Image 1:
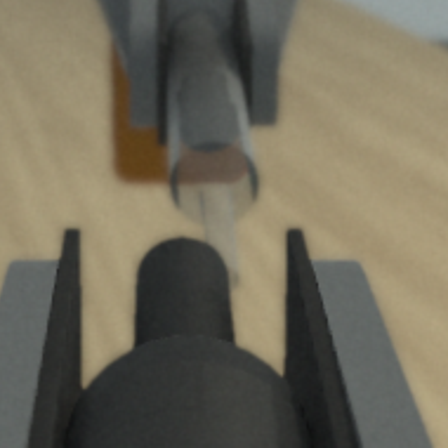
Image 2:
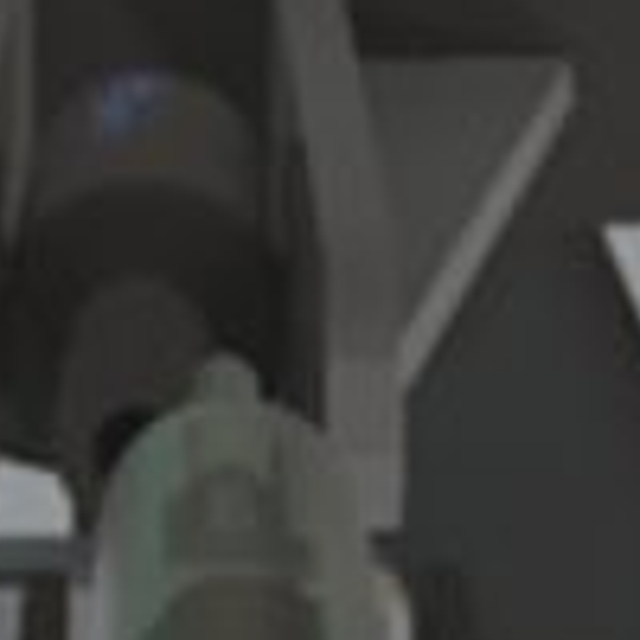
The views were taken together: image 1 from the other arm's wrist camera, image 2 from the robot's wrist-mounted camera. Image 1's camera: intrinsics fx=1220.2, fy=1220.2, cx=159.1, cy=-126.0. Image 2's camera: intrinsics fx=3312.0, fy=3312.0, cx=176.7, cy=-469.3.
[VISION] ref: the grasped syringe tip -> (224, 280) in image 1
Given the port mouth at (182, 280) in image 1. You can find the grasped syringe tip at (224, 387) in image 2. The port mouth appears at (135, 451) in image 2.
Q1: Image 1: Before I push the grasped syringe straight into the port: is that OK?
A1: Not yet. Shift the grasped syringe 3.8 mm left and 6.3 mm to the near side. Then slide it straight in.
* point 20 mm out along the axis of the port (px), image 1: (178, 182)
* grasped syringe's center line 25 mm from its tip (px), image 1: (213, 173)
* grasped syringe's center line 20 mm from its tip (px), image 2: (231, 516)
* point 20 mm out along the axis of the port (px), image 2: (129, 580)
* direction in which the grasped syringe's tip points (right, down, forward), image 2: [0.00, 0.00, 1.00]
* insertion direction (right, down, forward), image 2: [0.00, 0.00, 1.00]
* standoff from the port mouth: 11.1 mm
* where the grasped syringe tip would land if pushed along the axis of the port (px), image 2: (221, 328)
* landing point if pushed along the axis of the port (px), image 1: (231, 344)

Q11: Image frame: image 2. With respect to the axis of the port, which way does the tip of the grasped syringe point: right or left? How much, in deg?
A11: 0 degrees
